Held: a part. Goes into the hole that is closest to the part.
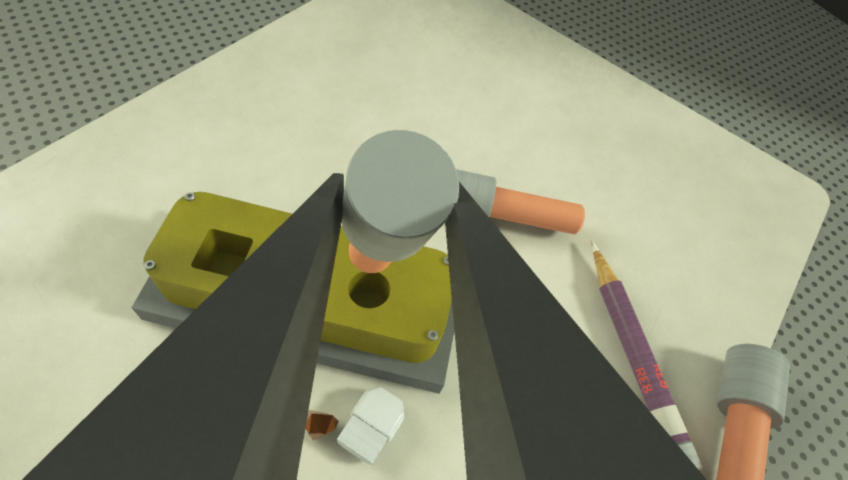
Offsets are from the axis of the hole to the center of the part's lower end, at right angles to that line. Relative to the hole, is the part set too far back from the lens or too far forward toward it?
Too far back from the lens, 2.0 mm.
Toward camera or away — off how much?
2.0 mm away from the camera.
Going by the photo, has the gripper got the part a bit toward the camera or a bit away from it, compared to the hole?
A bit away from the camera, 2.0 mm.
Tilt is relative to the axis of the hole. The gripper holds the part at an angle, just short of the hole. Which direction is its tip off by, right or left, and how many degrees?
Left, 4 degrees
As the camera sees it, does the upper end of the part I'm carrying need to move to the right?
No
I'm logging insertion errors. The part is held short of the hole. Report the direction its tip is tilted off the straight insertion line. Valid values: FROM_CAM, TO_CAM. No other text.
FROM_CAM
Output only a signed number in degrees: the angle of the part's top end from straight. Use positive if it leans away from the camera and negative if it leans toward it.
-18
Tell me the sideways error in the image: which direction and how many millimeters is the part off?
Left, 0.7 mm
